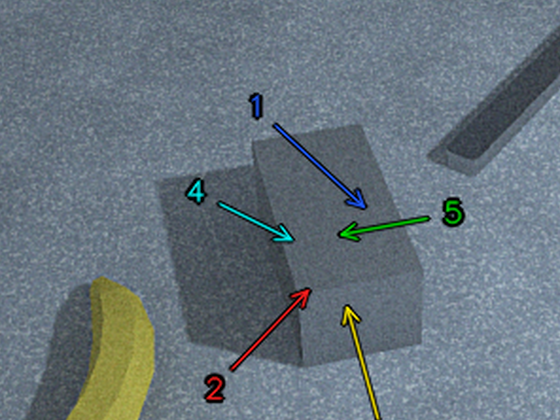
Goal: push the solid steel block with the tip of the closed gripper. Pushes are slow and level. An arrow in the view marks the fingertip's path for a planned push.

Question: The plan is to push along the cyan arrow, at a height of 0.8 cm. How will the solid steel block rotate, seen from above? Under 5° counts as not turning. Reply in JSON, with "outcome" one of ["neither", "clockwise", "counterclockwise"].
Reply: {"outcome": "clockwise"}
